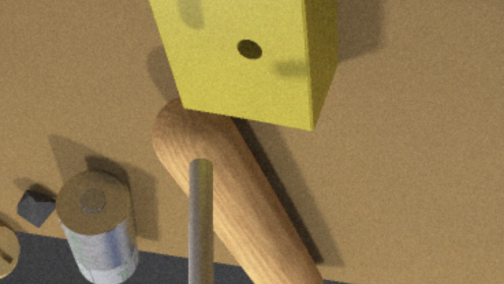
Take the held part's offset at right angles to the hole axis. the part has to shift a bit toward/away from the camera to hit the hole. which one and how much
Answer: toward, 13.0 mm

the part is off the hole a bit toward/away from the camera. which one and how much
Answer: away, 13.0 mm

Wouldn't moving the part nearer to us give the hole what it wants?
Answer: Yes

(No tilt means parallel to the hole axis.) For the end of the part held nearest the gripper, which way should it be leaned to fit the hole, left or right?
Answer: left

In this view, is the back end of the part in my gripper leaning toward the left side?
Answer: No
